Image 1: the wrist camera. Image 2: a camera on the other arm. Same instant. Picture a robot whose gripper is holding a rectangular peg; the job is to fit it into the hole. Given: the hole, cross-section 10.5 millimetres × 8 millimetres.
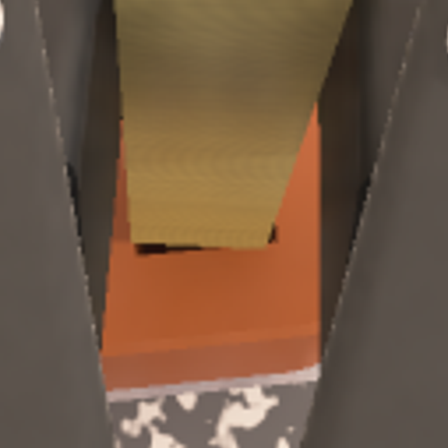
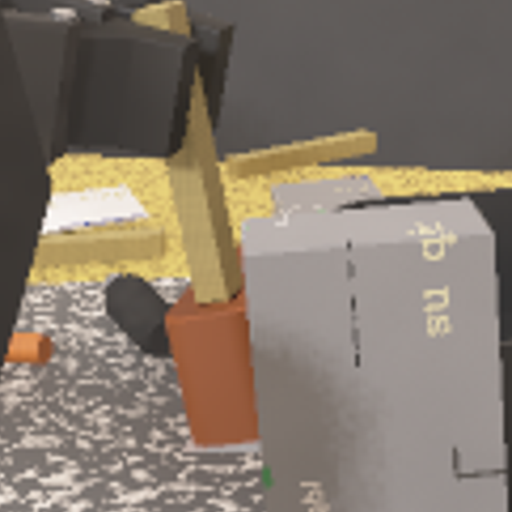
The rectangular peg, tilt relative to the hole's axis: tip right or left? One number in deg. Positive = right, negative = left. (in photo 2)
0
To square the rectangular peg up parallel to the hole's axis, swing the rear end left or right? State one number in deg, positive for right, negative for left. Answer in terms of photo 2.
0
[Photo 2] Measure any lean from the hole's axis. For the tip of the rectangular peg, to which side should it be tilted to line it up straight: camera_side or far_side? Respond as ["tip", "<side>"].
["tip", "camera_side"]
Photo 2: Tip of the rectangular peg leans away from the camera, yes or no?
Yes
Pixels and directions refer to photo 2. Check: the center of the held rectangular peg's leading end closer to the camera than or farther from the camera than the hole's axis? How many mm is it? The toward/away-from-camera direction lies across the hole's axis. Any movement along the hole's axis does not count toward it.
0 mm
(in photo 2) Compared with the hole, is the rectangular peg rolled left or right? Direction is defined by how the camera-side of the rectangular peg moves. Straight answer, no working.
Left
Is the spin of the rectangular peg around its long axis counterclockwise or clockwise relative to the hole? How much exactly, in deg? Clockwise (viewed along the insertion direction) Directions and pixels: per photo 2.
9° clockwise
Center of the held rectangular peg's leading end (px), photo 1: [200, 196]
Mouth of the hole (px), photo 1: [201, 195]
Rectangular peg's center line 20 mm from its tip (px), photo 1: [208, 130]
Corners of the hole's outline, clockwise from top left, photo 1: [125, 150], [265, 135], [278, 241], [135, 256]
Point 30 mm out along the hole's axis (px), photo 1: [198, 94]
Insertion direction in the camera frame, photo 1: [0.04, 0.28, 0.96]
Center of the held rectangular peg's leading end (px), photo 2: [220, 293]
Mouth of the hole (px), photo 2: [221, 295]
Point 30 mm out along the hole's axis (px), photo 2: [191, 159]
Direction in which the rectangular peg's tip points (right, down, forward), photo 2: [0.17, 0.95, 0.26]
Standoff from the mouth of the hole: 0 mm
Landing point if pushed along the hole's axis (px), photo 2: [220, 295]
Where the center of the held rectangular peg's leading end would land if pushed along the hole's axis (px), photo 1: [200, 197]
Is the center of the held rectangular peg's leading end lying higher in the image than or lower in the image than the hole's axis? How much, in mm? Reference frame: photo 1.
0 mm
